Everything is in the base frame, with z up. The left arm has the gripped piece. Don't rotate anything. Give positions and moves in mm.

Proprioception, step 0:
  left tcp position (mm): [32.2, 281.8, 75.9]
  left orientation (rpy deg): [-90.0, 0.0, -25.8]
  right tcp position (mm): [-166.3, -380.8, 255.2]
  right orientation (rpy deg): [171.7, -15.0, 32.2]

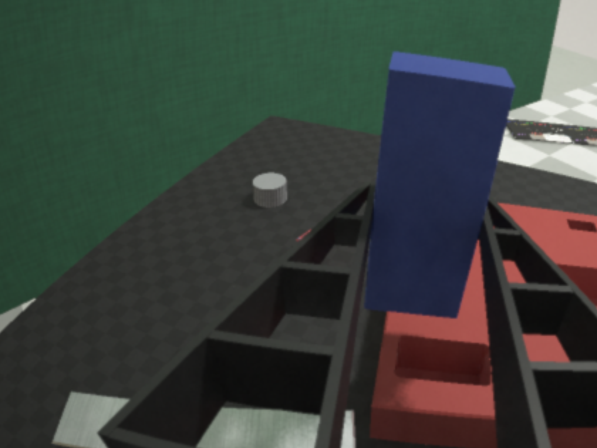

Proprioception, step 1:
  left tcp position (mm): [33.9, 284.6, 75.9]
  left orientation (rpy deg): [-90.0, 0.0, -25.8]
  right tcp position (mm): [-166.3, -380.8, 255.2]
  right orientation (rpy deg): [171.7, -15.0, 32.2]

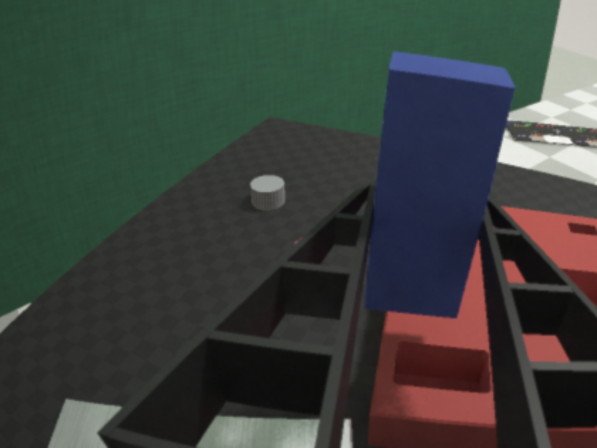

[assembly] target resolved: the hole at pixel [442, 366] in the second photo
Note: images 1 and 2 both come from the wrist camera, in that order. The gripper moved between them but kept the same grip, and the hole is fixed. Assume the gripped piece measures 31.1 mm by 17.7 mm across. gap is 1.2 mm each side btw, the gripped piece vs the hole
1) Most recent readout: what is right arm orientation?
[171.7, -15.0, 32.2]

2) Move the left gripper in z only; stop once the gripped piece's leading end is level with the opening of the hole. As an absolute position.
[33.9, 284.6, 55.9]

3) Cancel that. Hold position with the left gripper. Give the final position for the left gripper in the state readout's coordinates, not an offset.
[33.9, 284.6, 75.9]

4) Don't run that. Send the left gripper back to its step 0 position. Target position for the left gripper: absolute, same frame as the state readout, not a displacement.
[32.2, 281.8, 75.9]
